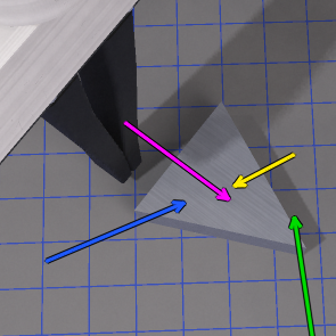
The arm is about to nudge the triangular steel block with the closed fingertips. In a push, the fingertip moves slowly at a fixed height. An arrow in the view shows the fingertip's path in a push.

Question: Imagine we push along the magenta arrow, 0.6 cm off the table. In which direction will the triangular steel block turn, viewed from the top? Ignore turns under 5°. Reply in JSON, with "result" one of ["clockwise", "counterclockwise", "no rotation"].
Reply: {"result": "no rotation"}
